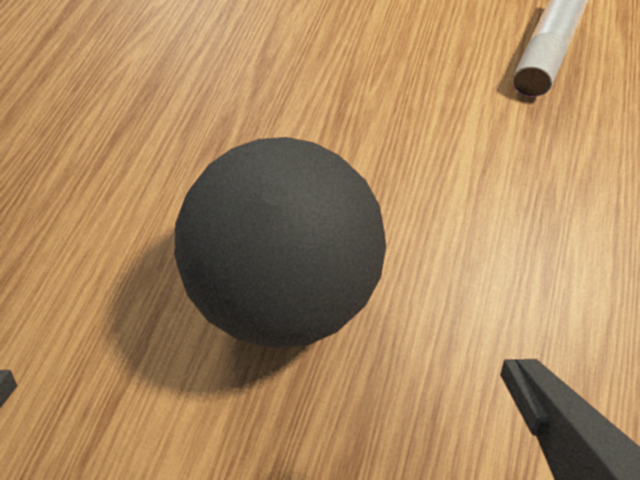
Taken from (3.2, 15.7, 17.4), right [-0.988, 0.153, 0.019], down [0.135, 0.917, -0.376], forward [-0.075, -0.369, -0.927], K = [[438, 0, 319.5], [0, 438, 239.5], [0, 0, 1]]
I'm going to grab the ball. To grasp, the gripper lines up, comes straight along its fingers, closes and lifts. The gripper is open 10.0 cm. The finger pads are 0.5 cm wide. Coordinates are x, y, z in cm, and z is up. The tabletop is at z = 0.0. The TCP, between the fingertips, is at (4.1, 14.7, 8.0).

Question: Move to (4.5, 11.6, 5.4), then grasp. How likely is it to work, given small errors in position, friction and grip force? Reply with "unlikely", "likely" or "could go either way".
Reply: unlikely

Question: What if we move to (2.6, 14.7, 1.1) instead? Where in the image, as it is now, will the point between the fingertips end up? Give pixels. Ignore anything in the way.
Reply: (323, 383)
